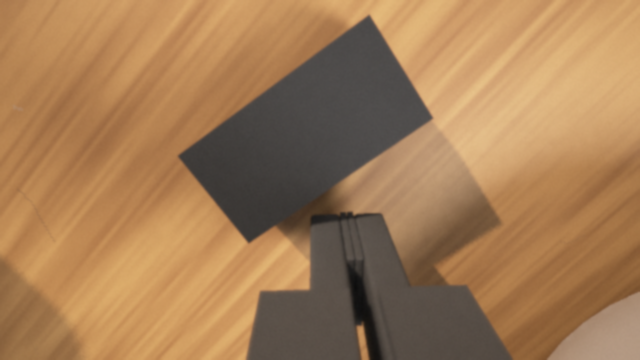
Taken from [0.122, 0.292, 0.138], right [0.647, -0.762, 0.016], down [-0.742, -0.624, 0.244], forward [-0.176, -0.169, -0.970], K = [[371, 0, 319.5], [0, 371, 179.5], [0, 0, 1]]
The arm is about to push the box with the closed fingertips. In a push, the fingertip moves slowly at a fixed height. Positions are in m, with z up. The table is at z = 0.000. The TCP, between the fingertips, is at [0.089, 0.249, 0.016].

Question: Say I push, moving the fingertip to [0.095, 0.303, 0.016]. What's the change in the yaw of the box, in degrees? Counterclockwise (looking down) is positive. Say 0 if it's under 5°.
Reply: -51
